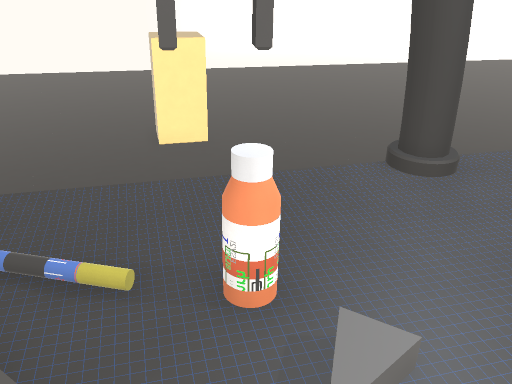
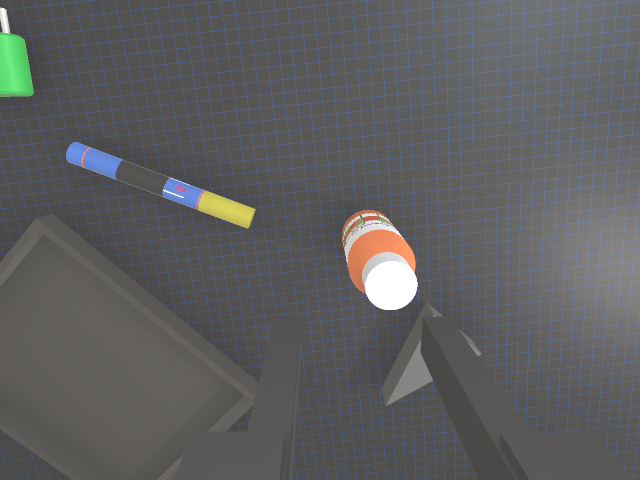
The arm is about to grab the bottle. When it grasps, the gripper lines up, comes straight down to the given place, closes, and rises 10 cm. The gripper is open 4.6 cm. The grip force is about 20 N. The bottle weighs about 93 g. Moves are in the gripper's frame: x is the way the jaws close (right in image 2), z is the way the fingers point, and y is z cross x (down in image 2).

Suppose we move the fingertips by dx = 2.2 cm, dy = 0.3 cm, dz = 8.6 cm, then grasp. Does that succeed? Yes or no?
Yes

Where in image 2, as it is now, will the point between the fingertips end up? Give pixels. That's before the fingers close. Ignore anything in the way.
(384, 270)

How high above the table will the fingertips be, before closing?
9.3 cm
